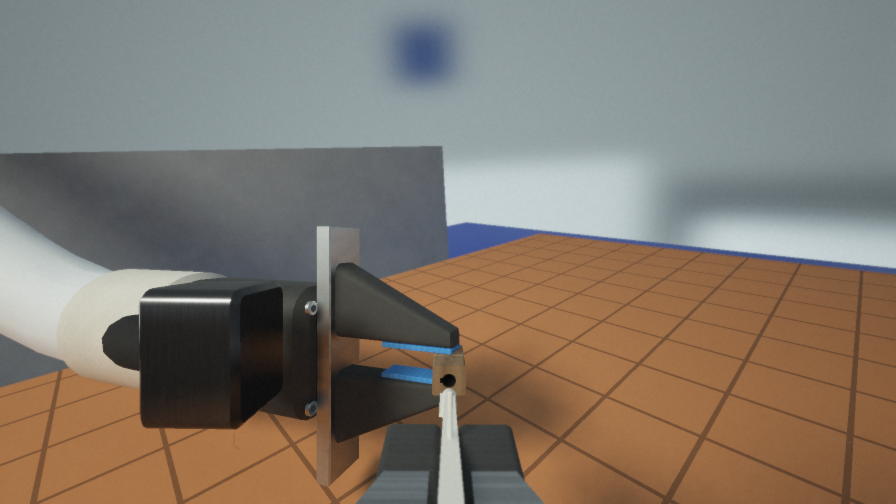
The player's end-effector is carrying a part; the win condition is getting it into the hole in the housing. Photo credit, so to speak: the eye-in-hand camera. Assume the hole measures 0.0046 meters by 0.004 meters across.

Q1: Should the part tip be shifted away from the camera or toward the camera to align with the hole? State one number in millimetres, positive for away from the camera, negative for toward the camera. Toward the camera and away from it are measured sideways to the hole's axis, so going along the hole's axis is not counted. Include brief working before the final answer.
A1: Tip at (449, 394), hole at (449, 380)
Gap along the axis ≈ 9.8 mm
Pushed straight in, it lands at (448, 380)
Its miss has a component of 0.2 px away from the camera
Scale that way ≈ 3.48 px/mm
Offset = 0.2 / 3.48 = 0.1 mm
Answer: -0.1
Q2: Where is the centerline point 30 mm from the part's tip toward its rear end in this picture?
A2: (449, 462)
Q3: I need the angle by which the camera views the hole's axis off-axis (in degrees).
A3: 20°
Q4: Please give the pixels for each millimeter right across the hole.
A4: 3.5
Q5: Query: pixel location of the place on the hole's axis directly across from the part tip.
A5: (449, 394)
